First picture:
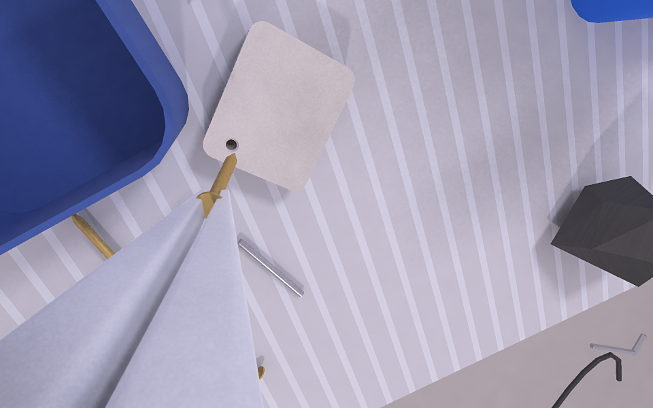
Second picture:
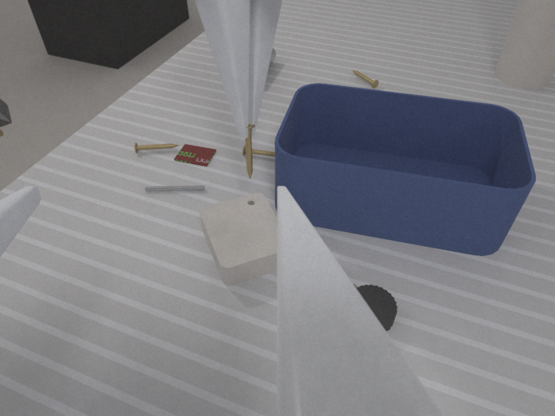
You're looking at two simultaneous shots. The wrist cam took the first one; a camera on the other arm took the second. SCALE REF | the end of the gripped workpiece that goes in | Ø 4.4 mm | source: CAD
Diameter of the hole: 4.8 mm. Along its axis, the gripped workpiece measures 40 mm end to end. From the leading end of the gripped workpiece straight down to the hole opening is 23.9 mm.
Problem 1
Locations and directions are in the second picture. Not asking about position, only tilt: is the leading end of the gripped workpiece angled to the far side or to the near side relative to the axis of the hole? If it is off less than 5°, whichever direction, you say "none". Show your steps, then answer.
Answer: If it were straight, the gripped workpiece would be seen about 50° from end-on
It's seen about 68° from end-on
Its rear end leans 68 - 50 = 18° to the far side, so its leading end points to the near side
So: Near side
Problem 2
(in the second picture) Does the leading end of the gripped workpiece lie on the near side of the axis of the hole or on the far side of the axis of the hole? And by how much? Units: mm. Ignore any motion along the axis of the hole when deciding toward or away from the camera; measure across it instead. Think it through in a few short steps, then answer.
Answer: Leading end at (250, 179), hole at (251, 202)
Gap along the axis ≈ 23.9 mm
Pushed straight in, it lands at (251, 203)
Its miss has a component of 1.1 px to the near side
Scale that way ≈ 0.91 px/mm
Offset = 1.1 / 0.91 = 1.2 mm
So: Near side, 1.2 mm
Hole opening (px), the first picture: (231, 145)
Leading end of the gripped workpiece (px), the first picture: (234, 153)
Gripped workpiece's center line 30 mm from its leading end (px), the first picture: (217, 191)
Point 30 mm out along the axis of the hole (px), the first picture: (232, 159)
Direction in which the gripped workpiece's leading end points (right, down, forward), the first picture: [0.00, -0.53, 0.85]
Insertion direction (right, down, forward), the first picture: [-0.23, -0.33, 0.92]
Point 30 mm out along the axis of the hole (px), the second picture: (249, 171)
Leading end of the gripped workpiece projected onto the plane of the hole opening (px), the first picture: (233, 143)
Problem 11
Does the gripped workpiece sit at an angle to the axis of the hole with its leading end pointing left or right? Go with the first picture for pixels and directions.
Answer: Right
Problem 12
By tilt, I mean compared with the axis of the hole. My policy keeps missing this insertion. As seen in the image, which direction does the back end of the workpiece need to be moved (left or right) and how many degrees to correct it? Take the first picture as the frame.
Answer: Right, 13 degrees
